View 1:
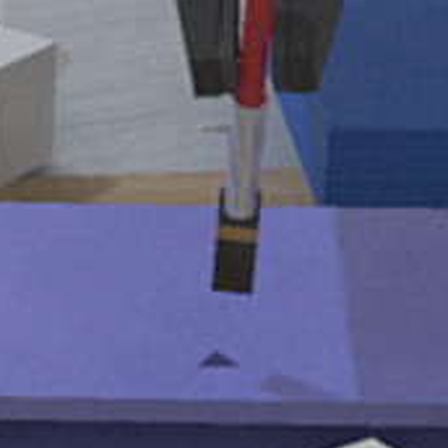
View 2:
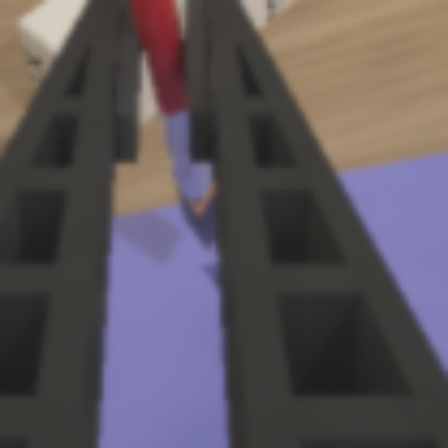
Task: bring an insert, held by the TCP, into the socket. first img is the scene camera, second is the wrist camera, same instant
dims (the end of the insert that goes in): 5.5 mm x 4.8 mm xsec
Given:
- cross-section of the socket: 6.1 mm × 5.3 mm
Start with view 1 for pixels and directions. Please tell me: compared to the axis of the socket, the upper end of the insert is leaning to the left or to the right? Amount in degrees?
2.2° right
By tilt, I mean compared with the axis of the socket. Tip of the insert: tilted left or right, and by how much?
Left by 2.2°
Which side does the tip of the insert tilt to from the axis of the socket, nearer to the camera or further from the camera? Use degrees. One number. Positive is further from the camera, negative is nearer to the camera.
0.3
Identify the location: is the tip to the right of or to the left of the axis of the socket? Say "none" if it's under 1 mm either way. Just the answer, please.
Right
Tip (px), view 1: x=232, y=288
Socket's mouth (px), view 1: x=218, y=361
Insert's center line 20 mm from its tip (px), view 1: x=245, y=148
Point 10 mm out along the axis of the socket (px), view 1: x=221, y=293
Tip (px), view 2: x=206, y=230
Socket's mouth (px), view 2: x=224, y=274
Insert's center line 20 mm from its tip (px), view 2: x=183, y=125
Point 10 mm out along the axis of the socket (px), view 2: x=217, y=229
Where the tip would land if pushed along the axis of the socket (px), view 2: x=214, y=277
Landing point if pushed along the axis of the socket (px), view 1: x=228, y=360
